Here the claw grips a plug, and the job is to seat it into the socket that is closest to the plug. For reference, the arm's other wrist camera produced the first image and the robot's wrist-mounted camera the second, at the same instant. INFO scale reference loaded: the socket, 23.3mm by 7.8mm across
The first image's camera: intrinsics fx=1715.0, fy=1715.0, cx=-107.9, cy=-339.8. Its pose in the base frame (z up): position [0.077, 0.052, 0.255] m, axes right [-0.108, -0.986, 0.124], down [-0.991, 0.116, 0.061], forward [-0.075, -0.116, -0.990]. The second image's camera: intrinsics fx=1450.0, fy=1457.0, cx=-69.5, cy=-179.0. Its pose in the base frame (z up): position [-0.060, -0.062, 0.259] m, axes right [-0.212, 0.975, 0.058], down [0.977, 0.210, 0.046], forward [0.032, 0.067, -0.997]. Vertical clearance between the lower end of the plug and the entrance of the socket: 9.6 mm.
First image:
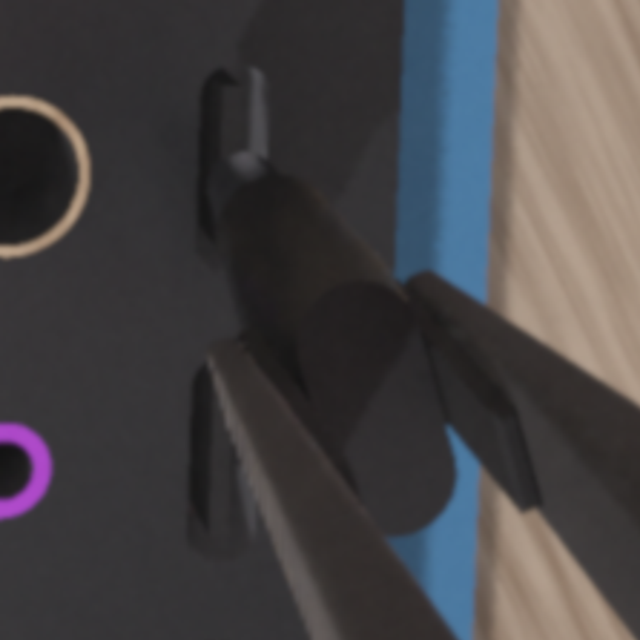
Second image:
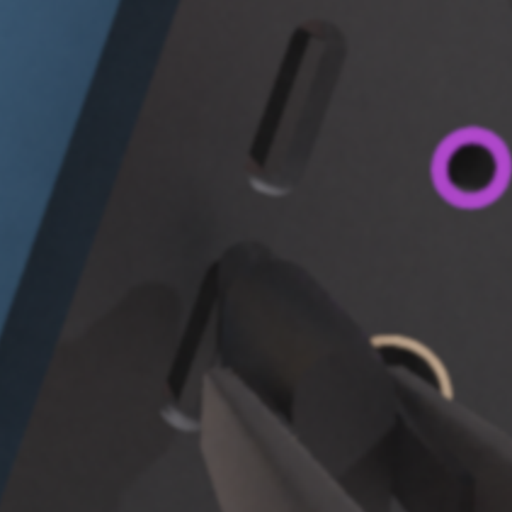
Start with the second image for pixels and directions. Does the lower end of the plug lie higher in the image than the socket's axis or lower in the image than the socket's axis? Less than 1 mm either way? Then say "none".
higher
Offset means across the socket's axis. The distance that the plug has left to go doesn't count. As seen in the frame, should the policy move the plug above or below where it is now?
Below
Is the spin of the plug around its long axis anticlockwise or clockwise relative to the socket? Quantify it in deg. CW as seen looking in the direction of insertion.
anticlockwise, 17.8°
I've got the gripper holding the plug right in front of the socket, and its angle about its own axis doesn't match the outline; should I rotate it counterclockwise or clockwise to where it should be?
Rotate it 17.8° clockwise.
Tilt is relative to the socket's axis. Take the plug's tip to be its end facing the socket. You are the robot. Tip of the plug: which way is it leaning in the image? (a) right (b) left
b
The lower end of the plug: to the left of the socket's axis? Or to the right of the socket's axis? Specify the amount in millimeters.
right, 2 mm
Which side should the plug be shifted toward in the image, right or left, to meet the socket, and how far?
Left, 2 mm
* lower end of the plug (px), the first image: [262, 256]
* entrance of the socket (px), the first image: [232, 170]
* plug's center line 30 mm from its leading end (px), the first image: [368, 397]
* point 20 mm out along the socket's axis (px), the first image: [297, 243]
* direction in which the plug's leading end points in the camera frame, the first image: [-0.09, -0.06, 0.99]
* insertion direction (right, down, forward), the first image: [-0.12, -0.06, 0.99]
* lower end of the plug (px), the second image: [244, 332]
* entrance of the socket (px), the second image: [210, 343]
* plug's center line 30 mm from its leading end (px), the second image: [334, 453]
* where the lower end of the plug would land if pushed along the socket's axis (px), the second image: [223, 302]
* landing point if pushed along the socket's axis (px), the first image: [232, 220]
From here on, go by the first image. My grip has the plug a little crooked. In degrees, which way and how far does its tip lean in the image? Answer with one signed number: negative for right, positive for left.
-2.0°
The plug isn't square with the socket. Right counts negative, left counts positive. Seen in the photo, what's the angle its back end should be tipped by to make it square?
-2.0°
